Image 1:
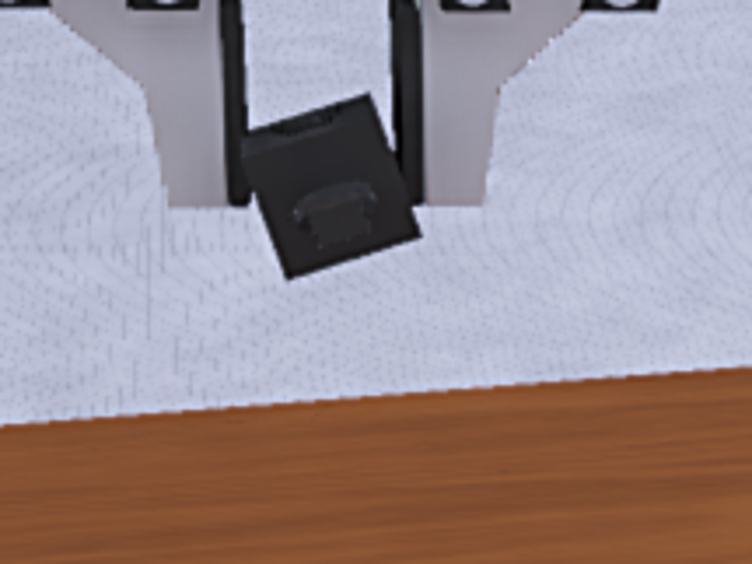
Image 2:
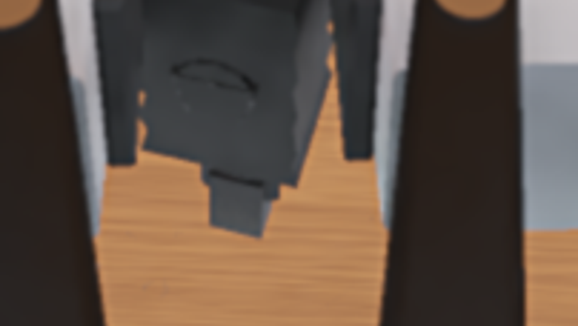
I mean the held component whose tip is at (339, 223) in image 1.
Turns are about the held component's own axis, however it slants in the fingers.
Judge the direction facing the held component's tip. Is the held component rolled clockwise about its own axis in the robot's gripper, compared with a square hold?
No
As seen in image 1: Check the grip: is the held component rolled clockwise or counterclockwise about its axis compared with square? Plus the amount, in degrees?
Counterclockwise, 18 degrees
